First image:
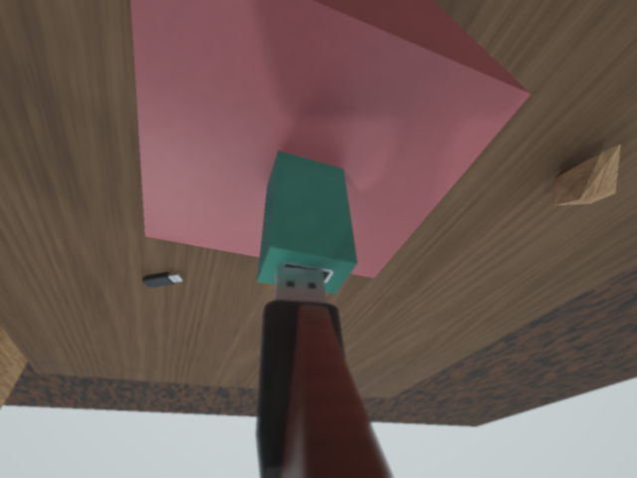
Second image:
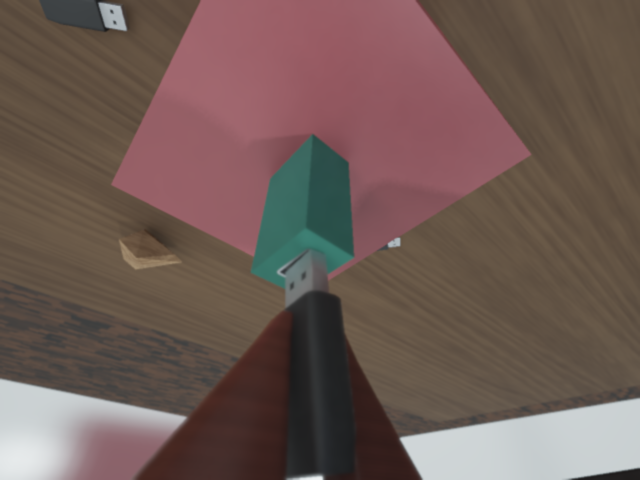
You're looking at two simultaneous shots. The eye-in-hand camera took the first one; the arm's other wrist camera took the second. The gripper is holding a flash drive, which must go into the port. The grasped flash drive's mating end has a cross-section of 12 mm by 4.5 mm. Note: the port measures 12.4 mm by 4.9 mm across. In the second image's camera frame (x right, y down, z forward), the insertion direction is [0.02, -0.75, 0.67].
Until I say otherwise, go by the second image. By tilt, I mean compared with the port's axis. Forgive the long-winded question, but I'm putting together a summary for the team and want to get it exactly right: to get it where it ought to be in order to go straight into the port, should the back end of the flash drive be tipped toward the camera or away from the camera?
Toward

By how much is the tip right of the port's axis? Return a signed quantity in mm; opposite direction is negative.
1.0

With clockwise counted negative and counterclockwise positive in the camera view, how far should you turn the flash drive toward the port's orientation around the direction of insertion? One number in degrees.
-7°

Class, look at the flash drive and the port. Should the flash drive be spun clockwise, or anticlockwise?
clockwise

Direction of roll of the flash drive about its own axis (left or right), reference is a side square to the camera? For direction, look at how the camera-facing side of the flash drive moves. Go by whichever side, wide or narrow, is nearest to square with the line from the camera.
Right

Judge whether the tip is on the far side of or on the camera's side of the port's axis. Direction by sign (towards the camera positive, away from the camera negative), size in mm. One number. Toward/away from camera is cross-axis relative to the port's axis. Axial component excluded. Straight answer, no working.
1.6

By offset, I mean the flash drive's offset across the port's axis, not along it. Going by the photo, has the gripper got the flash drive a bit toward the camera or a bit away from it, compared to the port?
A bit toward the camera, 1.6 mm.
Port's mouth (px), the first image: [306, 272]
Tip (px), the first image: [298, 273]
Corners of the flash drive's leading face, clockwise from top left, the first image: [277, 265], [323, 269], [319, 280], [274, 277]
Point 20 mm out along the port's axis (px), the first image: [307, 347]
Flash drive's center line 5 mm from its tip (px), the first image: [299, 288]
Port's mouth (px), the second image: [300, 265]
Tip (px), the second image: [304, 263]
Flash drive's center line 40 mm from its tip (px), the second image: [313, 456]
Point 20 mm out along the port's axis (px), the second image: [294, 340]
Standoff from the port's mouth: 0.5 mm
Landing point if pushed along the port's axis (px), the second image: [305, 261]
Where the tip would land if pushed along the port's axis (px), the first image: [298, 271]
